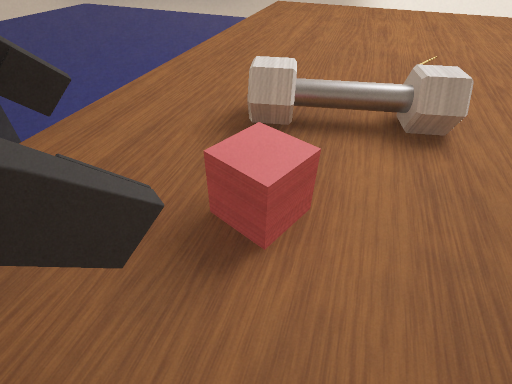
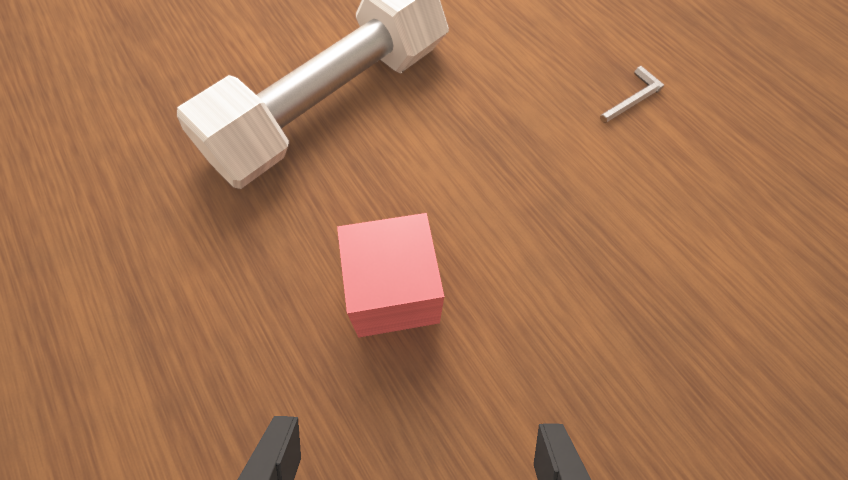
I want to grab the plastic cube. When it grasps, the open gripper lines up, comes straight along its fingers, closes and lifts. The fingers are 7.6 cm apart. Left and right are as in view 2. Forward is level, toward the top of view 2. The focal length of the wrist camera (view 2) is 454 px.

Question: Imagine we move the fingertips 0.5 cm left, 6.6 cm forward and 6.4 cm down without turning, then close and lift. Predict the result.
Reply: It's held firmly, and lifts cleanly.
